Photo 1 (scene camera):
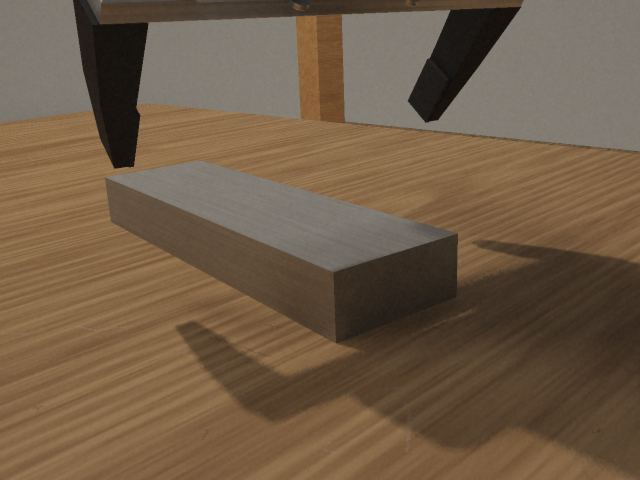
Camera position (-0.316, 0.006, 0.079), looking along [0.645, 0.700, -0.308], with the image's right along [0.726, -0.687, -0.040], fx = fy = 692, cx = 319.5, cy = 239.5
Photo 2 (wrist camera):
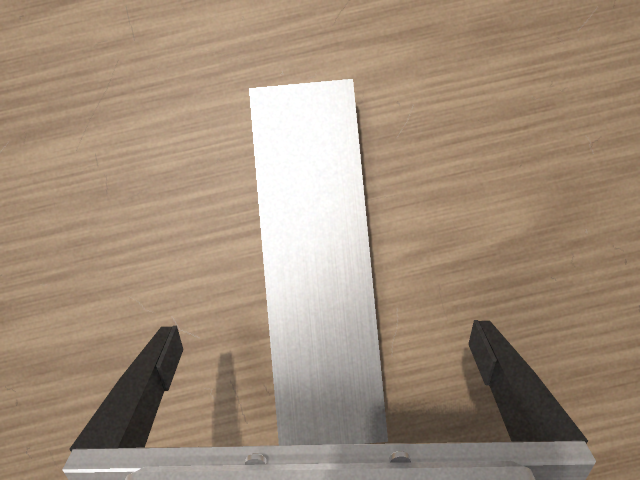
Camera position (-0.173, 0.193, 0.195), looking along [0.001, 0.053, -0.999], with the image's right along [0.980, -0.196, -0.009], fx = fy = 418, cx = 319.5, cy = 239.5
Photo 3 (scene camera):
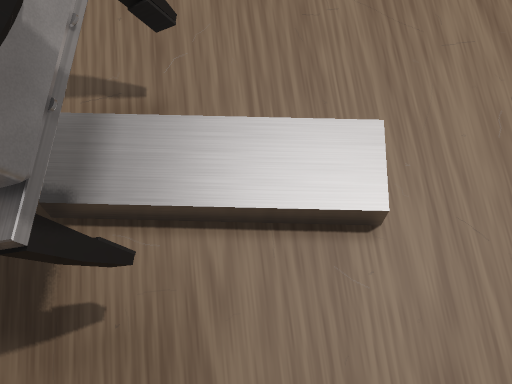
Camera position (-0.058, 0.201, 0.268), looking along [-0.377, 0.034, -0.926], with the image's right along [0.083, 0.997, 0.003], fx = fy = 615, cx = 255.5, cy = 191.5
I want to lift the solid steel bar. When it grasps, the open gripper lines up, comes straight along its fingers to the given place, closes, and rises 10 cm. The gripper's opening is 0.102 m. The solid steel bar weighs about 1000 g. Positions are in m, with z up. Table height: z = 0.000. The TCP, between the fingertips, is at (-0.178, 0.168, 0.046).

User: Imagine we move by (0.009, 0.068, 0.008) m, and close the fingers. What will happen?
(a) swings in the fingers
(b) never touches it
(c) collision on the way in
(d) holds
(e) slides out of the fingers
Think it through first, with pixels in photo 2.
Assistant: Open fingertips: (163, 138) and (461, 131)
Their height above the table: 0.054 m
Way in: clear.
Between the pads: nothing. They close 0.038 m short of it.
Answer: b

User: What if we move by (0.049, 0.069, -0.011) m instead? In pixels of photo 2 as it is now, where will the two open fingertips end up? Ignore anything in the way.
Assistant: (282, 130) and (547, 124)

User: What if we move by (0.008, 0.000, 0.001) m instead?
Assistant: (202, 333) and (494, 327)
